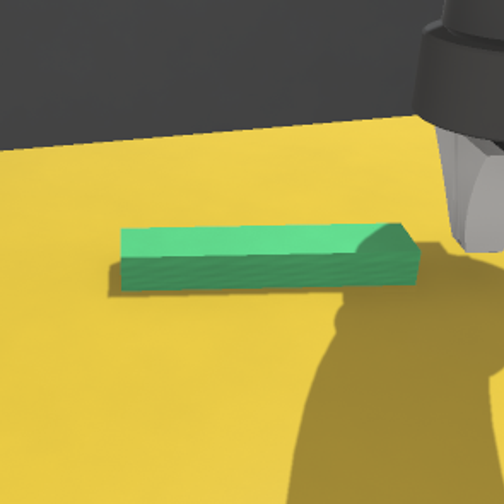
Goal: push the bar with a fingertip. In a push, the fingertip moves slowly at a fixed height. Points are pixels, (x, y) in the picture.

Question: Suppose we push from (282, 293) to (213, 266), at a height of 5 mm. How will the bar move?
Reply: It slides, and turns clockwise by about 10° (seen from above).
